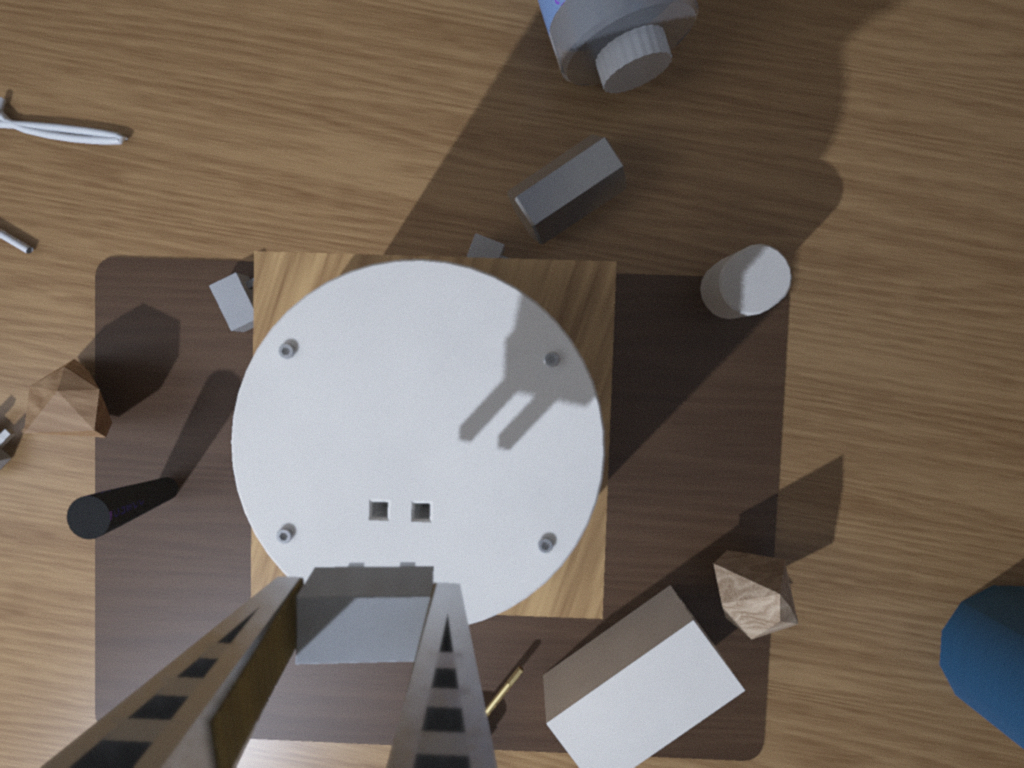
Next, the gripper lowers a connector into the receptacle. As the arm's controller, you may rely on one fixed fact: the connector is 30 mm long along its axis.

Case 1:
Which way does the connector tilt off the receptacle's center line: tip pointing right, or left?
Left

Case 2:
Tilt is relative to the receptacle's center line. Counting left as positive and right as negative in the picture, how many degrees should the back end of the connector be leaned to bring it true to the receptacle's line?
7°

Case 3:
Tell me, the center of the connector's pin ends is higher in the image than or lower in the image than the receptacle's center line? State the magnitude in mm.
8 mm lower

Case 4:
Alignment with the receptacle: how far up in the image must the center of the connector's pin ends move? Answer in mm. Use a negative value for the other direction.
8
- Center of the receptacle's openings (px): (400, 510)
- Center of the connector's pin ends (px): (382, 569)
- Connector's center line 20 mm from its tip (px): (371, 606)
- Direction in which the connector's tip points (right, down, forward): [-0.11, -0.06, 0.99]
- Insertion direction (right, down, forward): [0.02, -0.05, 1.00]
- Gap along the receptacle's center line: 24 mm
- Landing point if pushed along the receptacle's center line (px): (403, 537)
